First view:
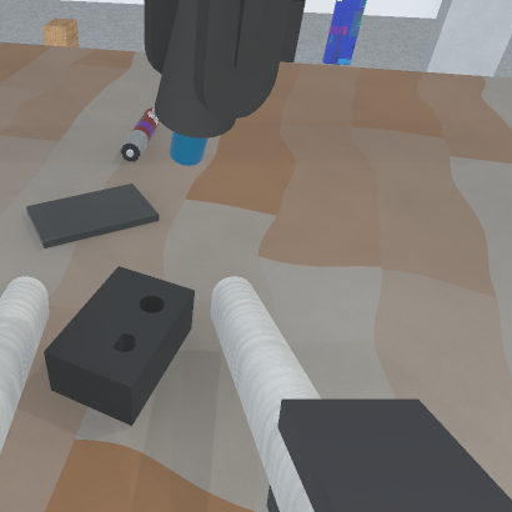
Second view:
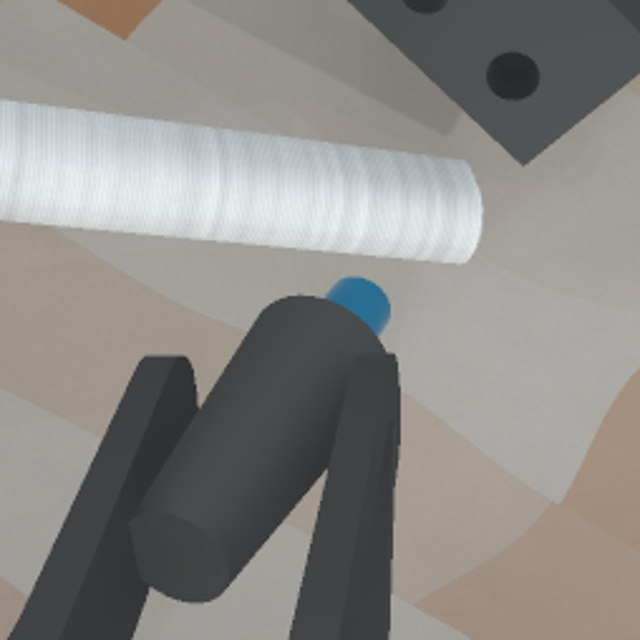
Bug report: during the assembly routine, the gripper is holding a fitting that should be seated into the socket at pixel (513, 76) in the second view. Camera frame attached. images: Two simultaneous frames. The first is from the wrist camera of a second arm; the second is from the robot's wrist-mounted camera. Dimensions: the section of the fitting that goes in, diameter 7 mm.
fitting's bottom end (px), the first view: [186, 154]
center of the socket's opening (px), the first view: [152, 304]
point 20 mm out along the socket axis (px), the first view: [153, 247]
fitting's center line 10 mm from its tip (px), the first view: [195, 111]
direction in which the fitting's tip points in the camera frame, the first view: [-0.07, 0.55, 0.84]
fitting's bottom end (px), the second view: [361, 303]
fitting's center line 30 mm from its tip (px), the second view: [224, 491]
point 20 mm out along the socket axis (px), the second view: [505, 147]
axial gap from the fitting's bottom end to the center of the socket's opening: 52 mm
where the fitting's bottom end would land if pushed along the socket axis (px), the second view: [412, 83]
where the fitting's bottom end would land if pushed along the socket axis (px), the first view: [174, 335]

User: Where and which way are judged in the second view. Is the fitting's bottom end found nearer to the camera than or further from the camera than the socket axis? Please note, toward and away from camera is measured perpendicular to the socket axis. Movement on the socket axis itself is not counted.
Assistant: further

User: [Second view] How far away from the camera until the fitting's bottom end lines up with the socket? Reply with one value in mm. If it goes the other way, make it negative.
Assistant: -4

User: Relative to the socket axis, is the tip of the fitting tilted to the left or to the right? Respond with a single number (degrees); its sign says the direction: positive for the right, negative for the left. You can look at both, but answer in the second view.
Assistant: 16
